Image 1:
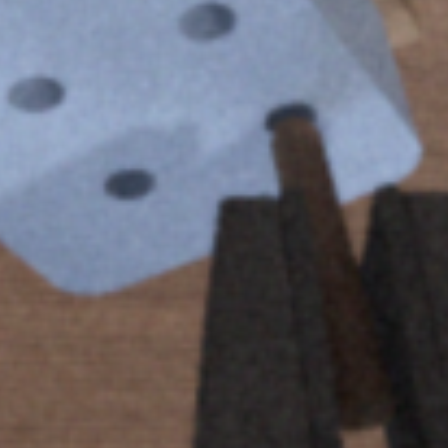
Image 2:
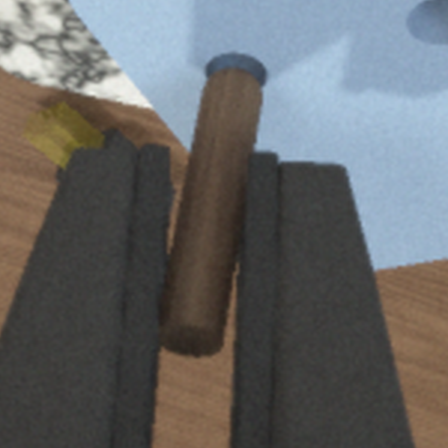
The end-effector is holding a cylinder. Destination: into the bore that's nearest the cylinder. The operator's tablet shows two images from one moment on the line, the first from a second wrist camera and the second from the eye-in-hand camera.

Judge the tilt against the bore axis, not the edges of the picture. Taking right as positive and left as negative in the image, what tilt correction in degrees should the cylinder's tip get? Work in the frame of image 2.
-2°

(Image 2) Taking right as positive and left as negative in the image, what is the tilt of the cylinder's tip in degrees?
2°

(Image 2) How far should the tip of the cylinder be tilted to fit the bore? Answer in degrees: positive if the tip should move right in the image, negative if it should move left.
-2°
